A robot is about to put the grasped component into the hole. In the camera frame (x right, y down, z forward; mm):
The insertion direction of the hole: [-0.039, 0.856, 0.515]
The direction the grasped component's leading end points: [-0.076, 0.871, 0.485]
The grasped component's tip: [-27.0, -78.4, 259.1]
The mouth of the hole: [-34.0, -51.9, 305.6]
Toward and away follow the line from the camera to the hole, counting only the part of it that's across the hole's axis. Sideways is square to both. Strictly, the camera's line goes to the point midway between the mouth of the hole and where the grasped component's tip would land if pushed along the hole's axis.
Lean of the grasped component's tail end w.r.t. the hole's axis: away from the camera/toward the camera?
away

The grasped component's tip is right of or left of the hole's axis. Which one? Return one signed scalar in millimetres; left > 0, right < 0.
-2.6

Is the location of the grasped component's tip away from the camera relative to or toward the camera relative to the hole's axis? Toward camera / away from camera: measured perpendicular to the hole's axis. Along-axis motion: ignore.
toward

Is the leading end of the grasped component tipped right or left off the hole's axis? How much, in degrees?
left, 2°
